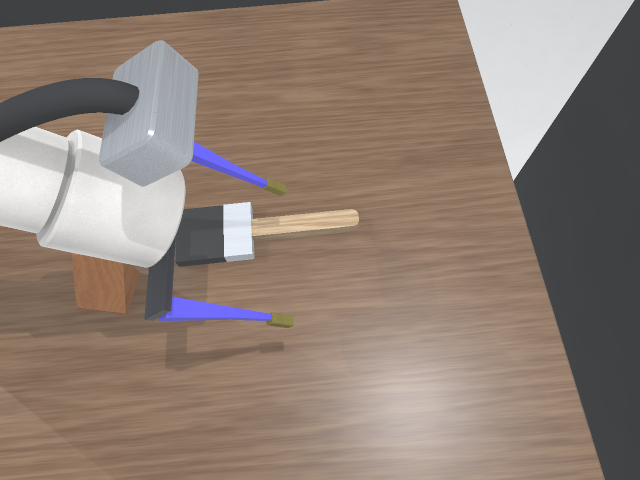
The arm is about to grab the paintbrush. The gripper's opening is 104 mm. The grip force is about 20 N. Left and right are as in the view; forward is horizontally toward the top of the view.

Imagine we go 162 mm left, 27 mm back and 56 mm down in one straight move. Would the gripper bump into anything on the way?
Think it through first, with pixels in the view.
Path of the gripper's tip: (286, 252) to (107, 307)
Height above the table: 68 mm to 12 mm
Nothing is in the way.
Answer: No
